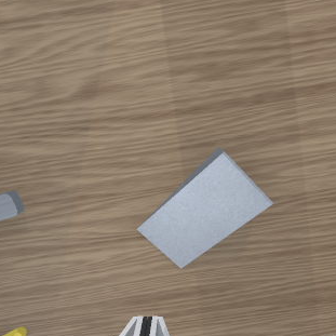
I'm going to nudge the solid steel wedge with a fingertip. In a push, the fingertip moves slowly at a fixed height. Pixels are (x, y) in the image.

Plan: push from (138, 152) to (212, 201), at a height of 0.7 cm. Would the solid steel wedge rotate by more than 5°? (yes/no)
no

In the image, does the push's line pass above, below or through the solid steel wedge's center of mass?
Through it

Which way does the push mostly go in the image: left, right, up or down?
right
